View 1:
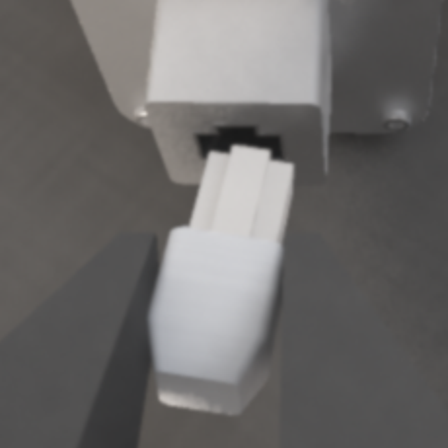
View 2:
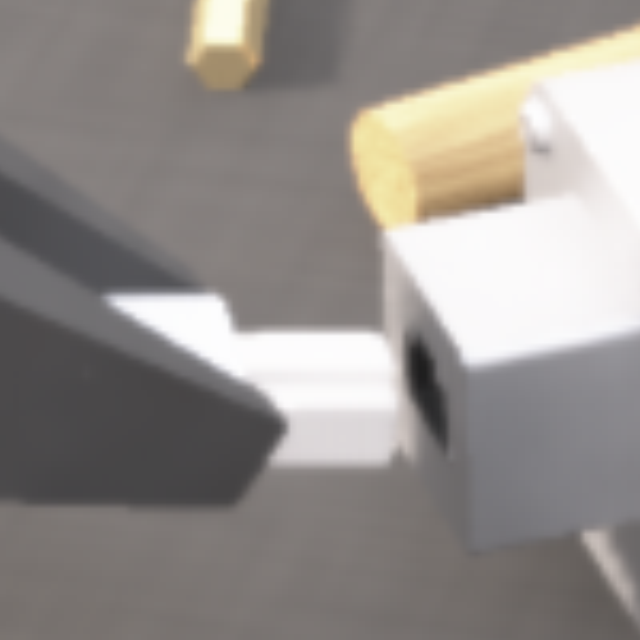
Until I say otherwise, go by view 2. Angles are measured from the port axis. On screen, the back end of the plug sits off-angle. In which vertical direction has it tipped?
Up
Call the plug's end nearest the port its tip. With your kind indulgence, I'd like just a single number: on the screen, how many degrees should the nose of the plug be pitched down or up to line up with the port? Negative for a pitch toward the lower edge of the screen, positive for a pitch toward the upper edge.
+11°
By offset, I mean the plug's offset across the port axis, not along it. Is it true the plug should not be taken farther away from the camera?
No
